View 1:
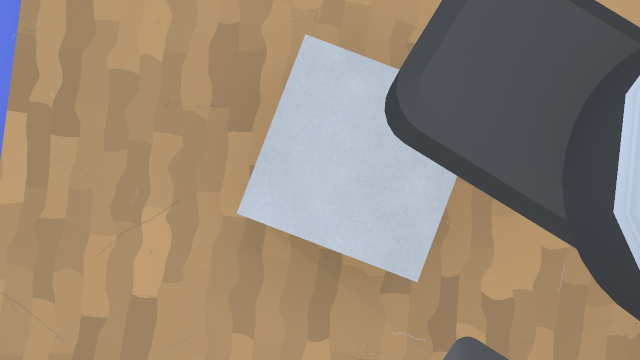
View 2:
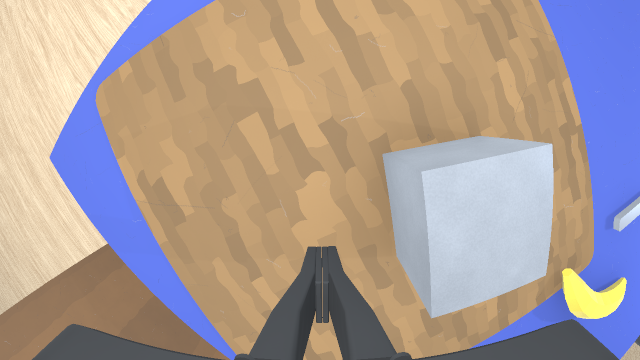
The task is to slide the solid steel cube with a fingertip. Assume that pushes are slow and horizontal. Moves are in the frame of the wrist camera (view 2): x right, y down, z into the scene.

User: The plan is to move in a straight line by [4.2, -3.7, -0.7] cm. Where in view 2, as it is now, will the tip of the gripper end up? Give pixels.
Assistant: [413, 190]

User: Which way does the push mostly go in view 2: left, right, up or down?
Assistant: right

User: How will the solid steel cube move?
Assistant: It slides, and turns clockwise by about 20° (seen from above).
